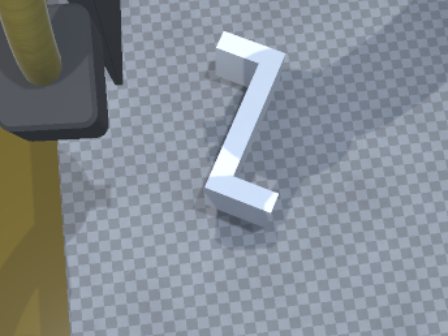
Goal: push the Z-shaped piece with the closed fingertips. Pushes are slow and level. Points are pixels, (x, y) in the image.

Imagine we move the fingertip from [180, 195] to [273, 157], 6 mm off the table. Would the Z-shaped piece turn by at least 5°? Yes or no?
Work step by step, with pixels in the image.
In the image, it goes mostly right.
The center of mass is at [244, 130]. Projected to the push's height, it's at [243, 137].
The push's line passes below the center of mass.
Pushing right, below the center of mass, turns it counterclockwise.
Answer: Yes
